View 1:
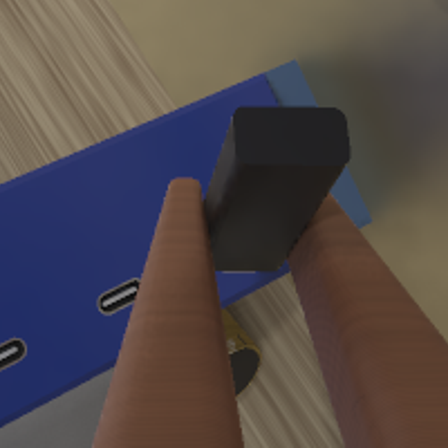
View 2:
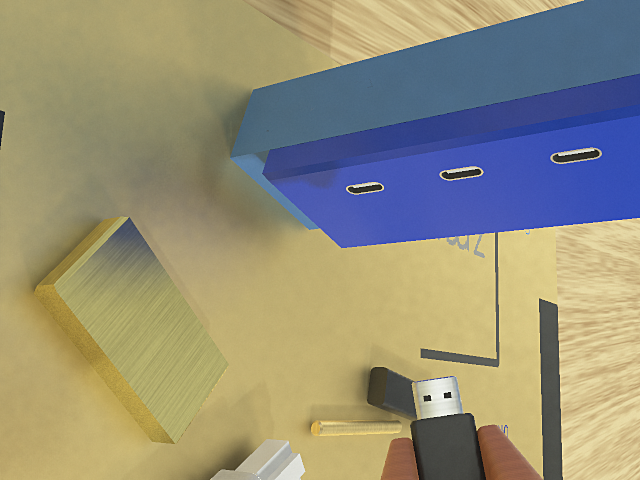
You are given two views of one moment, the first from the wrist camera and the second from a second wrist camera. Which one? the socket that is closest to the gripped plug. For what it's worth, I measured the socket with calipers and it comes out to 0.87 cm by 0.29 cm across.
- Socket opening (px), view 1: [121, 296]
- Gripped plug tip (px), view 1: [230, 262]
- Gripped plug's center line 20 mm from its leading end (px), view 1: [251, 219]
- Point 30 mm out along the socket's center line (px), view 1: [195, 286]
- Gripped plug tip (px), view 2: [434, 379]
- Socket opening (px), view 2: [461, 173]
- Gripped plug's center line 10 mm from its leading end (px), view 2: [443, 435]
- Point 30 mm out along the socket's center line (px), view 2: [439, 304]
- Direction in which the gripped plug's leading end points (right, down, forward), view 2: [-0.13, -0.93, 0.34]
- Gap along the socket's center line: 44 mm
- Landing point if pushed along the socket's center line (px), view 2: [466, 180]
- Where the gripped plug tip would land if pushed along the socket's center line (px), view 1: [115, 282]

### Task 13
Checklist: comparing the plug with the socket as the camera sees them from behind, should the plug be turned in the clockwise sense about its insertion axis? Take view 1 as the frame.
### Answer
No

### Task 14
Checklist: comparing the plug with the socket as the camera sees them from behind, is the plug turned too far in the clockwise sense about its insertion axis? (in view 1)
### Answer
Yes

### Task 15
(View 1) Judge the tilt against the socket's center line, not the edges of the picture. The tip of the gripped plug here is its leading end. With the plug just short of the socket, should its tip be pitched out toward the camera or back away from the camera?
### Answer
Out toward the camera

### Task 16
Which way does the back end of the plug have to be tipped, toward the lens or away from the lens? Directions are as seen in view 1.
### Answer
Away from the lens

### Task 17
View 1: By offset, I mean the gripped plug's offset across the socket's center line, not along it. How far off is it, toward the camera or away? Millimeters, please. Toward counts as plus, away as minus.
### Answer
+1 mm

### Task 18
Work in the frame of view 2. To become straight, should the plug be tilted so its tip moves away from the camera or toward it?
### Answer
It should be tilted so its tip moves away from the camera.

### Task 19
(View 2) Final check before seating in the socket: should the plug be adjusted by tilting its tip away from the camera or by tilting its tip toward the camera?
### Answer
It should be adjusted by tilting its tip 9° away from the camera.

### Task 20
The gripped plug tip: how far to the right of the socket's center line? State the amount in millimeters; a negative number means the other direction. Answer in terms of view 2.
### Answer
1
